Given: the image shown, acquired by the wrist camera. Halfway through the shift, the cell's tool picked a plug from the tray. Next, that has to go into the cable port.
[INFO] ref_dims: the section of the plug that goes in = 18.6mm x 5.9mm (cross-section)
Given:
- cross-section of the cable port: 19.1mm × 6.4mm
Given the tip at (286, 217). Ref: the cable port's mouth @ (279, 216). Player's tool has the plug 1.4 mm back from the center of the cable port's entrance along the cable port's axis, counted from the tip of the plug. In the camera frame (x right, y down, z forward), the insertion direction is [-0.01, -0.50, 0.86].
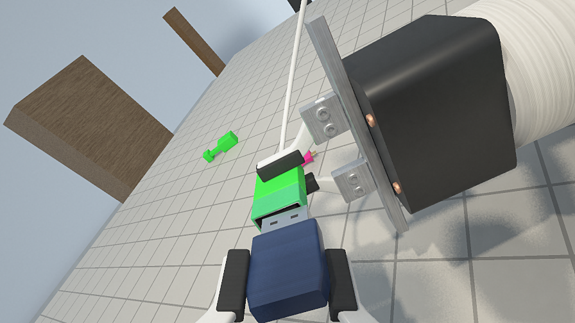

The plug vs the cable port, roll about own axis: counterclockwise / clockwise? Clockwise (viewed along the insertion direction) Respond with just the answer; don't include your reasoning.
Clockwise

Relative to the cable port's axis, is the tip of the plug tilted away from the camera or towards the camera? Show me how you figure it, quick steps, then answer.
If it were straight, the plug would be seen about 41° from end-on
It's seen about 38° from end-on
Its back end leans 41 - 38 = 3° towards the camera, so its tip points away from the camera
So: Away

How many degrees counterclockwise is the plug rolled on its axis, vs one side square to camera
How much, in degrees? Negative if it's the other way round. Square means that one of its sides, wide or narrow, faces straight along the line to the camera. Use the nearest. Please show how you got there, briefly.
Across its tip, its midline runs from (265, 224) to (309, 209)
Square to the camera, that would run from (262, 217) to (310, 216)
So it's rolled about 21° counterclockwise
So: 21

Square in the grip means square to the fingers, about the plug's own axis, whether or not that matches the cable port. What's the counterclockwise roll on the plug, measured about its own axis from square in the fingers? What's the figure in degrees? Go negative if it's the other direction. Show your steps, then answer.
Across its tip, its midline runs from (265, 224) to (309, 209)
Square in the fingers, that would run from (262, 217) to (310, 217)
So it's rolled about 22° counterclockwise
So: 22
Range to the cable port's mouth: 12.2 cm
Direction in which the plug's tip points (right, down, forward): [-0.01, -0.47, 0.88]
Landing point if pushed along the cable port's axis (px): (286, 215)
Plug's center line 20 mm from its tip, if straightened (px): (287, 257)
